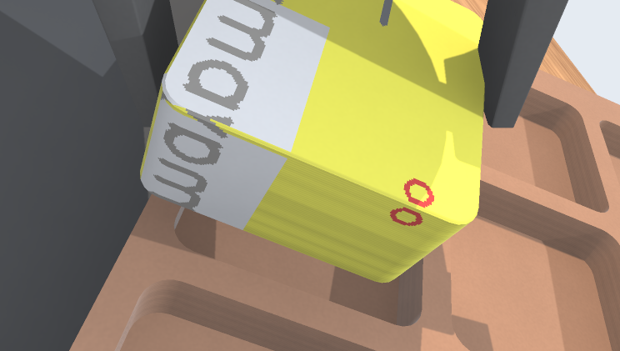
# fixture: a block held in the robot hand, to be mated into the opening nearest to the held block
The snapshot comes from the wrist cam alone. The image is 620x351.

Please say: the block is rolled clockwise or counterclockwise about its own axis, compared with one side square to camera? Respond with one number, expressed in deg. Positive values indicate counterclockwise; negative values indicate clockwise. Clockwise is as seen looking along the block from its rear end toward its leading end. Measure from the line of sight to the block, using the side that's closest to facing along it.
+11.6
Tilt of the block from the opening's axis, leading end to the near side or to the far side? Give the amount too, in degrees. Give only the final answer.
far side, 10.2 degrees
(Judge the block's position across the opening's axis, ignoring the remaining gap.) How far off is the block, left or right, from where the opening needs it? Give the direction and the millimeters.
8.8 mm left
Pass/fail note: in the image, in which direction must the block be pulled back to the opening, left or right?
Right
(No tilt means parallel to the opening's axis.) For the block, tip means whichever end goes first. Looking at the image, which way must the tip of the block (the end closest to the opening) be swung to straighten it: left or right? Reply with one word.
right
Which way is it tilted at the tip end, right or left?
left
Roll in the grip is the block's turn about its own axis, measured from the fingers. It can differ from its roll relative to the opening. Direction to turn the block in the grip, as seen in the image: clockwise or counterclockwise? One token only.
counterclockwise
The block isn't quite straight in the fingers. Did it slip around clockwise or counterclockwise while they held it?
It slipped around clockwise, 12.8 degrees.
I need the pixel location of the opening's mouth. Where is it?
(318, 192)
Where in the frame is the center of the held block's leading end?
(302, 133)
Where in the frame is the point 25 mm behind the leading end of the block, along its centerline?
(352, 52)
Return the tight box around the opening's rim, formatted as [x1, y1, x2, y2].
[165, 81, 425, 334]
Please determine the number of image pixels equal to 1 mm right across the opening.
4.5
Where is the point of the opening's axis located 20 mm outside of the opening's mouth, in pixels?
(354, 129)
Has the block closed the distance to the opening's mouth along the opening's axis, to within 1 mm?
no
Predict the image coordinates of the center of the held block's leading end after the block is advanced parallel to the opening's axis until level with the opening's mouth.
(278, 181)
